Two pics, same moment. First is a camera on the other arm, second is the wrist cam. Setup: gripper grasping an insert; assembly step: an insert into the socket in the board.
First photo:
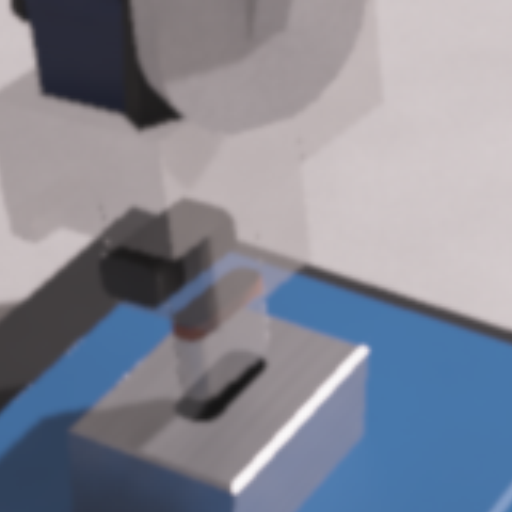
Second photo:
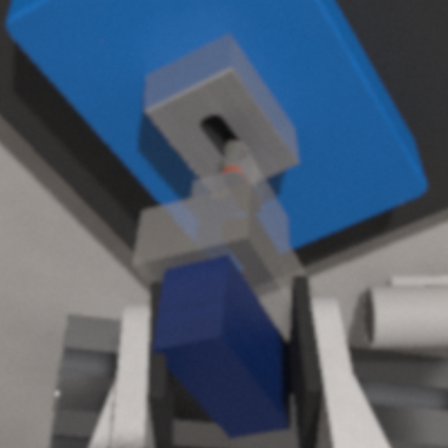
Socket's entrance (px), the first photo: (221, 385)
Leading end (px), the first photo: (225, 369)
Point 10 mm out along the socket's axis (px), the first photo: (221, 295)
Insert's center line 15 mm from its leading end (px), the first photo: (207, 221)
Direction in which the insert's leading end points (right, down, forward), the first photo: [0.11, 0.84, 0.53]
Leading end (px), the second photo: (244, 161)
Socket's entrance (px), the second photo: (224, 139)
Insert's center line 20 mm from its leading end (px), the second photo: (237, 251)
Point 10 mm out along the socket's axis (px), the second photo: (226, 177)
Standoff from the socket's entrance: 4.5 mm
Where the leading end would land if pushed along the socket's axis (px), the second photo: (243, 144)
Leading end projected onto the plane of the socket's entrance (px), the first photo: (225, 409)
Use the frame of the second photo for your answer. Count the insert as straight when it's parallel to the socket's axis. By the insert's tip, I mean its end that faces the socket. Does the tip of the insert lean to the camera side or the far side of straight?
It leans to the camera side, by 3°.
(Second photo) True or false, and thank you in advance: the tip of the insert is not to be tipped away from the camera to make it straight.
False
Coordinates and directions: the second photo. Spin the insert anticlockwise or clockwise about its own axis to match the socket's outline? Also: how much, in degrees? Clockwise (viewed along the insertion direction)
6° anticlockwise
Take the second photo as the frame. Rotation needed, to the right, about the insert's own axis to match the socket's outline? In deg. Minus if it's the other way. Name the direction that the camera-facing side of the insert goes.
-6
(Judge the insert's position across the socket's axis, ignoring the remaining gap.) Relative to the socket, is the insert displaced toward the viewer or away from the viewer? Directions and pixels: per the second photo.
Away from the viewer
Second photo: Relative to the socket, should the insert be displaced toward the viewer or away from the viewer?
Toward the viewer
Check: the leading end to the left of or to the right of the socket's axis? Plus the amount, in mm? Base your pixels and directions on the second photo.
3.2 mm right
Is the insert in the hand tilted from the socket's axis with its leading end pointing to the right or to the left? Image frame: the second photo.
Right
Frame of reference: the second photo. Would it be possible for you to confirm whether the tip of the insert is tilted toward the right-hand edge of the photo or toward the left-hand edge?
It is tilted toward the right-hand edge.
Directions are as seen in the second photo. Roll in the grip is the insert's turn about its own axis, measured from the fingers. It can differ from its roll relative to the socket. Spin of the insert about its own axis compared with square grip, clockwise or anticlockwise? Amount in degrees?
24° anticlockwise
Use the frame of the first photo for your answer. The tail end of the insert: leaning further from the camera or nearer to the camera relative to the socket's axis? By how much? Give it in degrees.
4° further
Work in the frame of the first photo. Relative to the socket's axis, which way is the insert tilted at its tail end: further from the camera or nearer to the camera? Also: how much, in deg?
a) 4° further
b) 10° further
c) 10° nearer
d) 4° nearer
a
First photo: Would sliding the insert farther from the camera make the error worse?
No
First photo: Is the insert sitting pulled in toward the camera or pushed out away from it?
Pulled in toward the camera, 3.5 mm.
